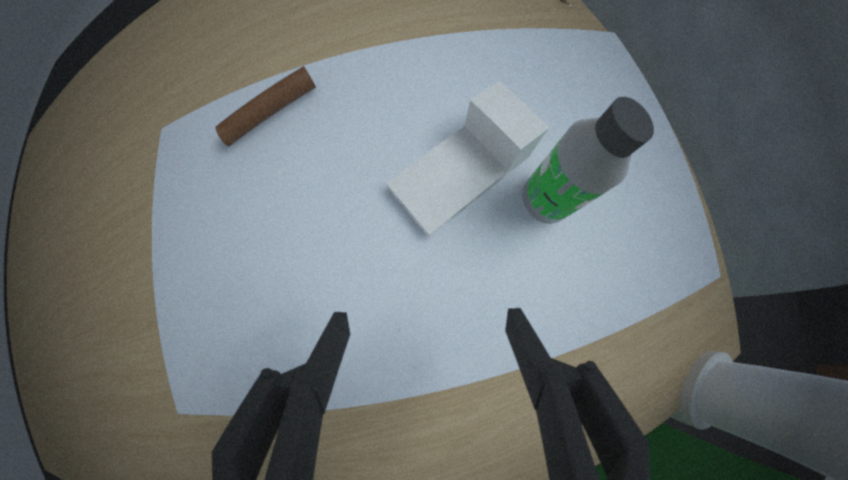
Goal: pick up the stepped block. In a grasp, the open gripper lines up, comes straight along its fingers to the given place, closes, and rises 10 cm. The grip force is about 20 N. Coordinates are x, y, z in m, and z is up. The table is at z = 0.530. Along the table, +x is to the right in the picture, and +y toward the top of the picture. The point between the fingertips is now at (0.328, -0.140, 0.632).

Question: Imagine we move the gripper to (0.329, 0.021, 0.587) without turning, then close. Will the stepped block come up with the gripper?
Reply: No.

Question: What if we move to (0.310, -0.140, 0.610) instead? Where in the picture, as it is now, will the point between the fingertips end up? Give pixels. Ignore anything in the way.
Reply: (395, 320)

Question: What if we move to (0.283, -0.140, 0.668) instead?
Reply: (308, 327)
